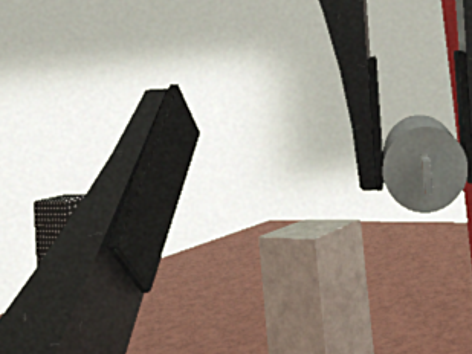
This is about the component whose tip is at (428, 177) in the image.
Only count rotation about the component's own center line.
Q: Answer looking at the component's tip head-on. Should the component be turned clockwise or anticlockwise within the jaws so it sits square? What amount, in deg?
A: clockwise, 2 degrees
